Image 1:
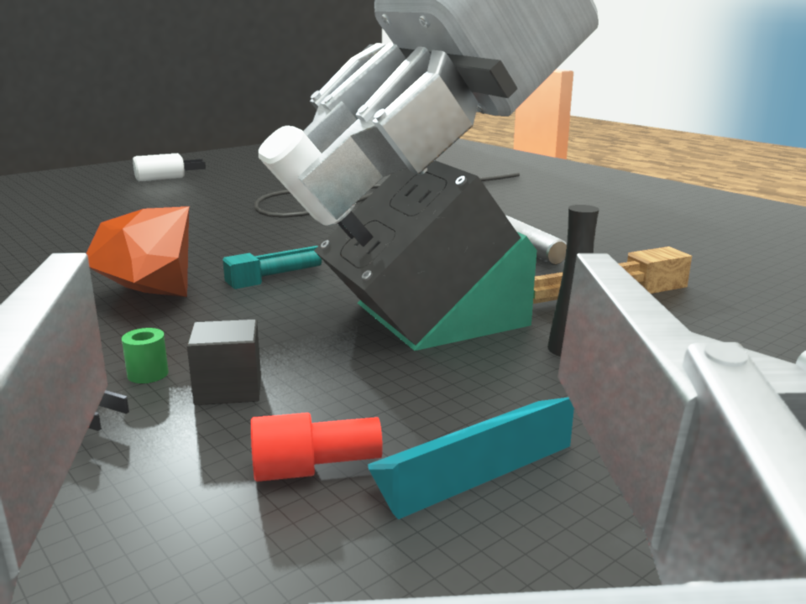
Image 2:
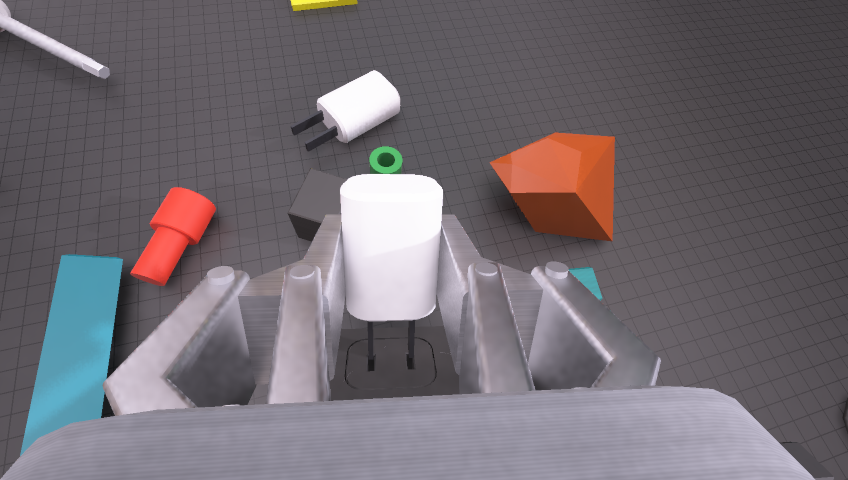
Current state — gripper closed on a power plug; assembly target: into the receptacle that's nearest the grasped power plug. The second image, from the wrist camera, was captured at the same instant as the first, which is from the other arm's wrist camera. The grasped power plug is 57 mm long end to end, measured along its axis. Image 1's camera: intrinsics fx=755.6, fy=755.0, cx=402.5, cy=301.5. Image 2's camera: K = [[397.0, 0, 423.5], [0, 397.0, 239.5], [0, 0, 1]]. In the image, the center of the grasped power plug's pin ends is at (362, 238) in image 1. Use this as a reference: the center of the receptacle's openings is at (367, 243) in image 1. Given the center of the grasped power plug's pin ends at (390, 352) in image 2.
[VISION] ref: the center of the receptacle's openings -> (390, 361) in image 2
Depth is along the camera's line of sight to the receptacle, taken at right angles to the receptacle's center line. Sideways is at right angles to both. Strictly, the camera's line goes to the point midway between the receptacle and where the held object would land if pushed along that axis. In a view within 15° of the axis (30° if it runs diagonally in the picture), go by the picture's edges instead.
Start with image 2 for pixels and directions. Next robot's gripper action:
It's lined up and straight, so slide it straight in.
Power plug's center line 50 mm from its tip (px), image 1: (289, 154)
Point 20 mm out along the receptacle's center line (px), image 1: (339, 212)
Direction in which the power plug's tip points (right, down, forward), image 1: [0.56, 0.62, 0.55]
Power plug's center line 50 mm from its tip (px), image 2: (392, 208)
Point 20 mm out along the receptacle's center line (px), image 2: (391, 311)
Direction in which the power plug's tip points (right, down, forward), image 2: [-0.04, 0.90, 0.44]
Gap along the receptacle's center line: 3.6 mm
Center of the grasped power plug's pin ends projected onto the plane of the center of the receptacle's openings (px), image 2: (390, 361)
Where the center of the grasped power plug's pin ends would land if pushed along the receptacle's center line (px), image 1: (367, 243)
